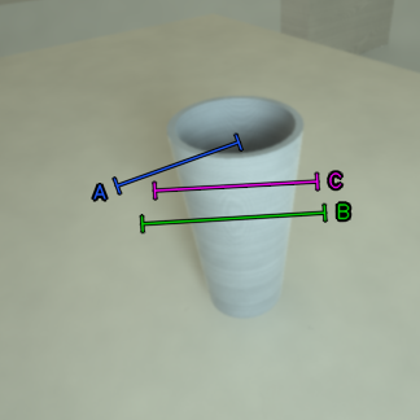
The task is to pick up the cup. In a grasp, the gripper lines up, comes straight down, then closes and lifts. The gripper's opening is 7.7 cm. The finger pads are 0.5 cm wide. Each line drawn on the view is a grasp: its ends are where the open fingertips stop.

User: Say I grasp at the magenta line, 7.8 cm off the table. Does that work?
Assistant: Yes.
